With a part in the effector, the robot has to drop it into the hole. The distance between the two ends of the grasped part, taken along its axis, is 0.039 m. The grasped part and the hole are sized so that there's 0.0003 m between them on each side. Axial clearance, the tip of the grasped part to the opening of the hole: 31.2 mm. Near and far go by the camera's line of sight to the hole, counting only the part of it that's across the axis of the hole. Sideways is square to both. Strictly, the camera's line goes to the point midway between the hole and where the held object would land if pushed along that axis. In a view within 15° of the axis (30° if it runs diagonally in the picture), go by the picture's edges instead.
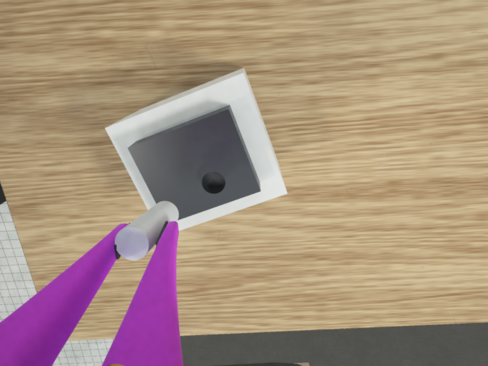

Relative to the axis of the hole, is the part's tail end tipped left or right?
left
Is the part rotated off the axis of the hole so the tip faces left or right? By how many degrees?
right, 8°
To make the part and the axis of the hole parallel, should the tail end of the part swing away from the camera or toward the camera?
away
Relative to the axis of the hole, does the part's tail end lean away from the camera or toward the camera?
toward
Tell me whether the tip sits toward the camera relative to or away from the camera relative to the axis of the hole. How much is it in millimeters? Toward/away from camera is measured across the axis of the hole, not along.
away, 10.6 mm
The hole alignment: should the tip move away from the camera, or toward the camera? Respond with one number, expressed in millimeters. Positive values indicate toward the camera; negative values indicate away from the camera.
+10.6
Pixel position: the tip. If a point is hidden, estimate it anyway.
(165, 214)
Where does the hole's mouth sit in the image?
(213, 182)
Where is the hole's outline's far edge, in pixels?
(209, 193)
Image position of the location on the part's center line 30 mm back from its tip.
(140, 235)
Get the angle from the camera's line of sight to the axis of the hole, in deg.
21°
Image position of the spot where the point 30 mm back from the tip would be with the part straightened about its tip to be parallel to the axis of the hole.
(148, 248)
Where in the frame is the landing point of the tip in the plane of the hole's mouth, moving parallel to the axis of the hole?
(178, 189)
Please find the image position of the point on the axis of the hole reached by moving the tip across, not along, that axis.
(207, 206)
